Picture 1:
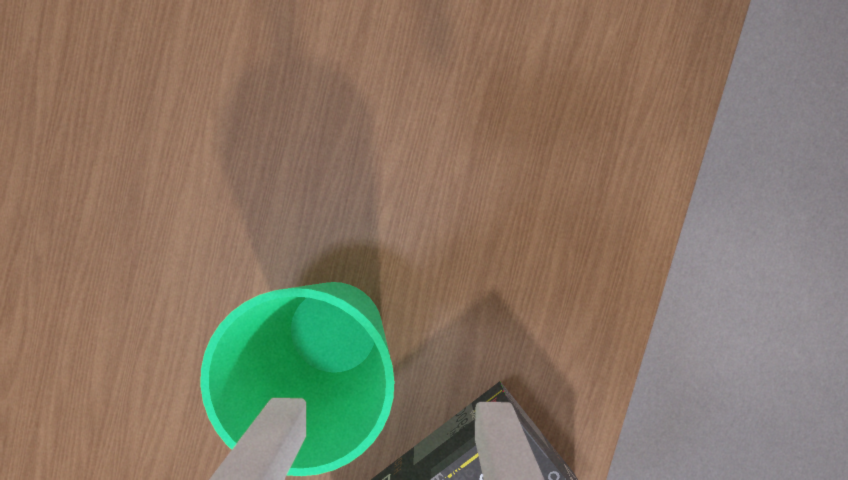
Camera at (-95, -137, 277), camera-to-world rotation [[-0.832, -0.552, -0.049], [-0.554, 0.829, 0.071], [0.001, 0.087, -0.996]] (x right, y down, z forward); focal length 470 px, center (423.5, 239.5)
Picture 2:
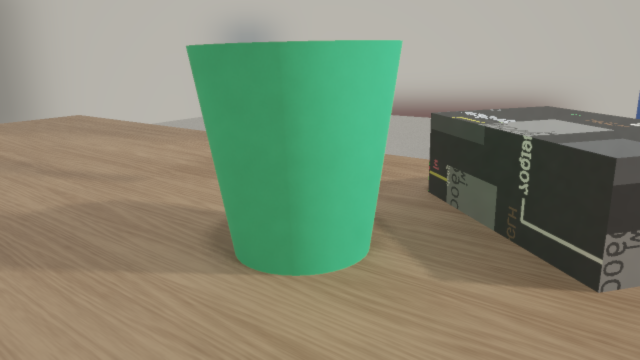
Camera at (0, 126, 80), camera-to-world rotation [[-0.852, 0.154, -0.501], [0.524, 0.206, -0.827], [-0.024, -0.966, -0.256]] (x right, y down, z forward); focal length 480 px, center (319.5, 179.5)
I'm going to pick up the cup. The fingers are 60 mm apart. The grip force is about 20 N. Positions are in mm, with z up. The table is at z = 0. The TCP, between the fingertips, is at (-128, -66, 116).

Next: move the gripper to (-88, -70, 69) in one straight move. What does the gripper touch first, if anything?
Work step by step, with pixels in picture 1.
Path of the gripper's tip: (390, 420) to (328, 315)
Height above the table: 116 mm to 69 mm
After 49 mm, a finger hits the cup at (239, 317).
Answer: The cup

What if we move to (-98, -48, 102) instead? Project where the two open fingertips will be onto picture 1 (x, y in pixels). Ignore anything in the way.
(224, 396) and (380, 399)

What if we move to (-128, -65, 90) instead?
(320, 391) and (466, 393)

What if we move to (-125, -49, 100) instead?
(287, 429) and (440, 431)

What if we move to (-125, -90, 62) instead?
(356, 317) and (485, 320)

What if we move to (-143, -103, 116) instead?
(399, 354) and (570, 358)

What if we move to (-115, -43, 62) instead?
(285, 388) and (412, 390)

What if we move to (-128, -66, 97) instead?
(318, 396) and (469, 399)
